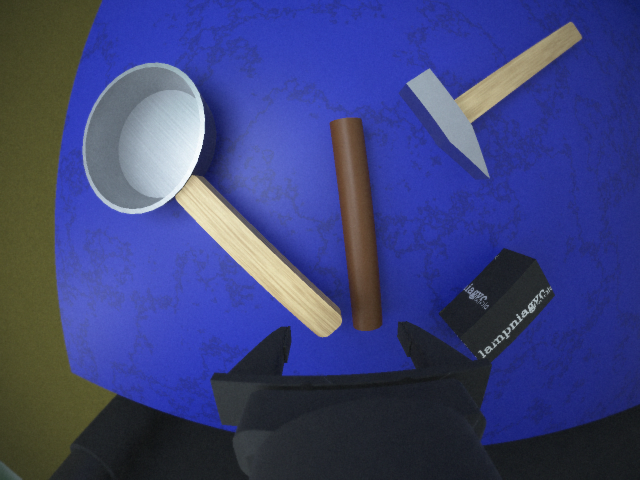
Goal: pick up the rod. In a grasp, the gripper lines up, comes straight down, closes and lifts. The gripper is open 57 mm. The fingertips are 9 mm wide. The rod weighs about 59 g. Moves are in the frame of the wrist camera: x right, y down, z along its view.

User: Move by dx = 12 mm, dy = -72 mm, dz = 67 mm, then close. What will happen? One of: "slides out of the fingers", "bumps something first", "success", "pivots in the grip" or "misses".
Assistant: success

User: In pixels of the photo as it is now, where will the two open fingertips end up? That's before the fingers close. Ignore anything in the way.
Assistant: (315, 210) and (392, 208)

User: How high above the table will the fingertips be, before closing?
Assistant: 5 mm
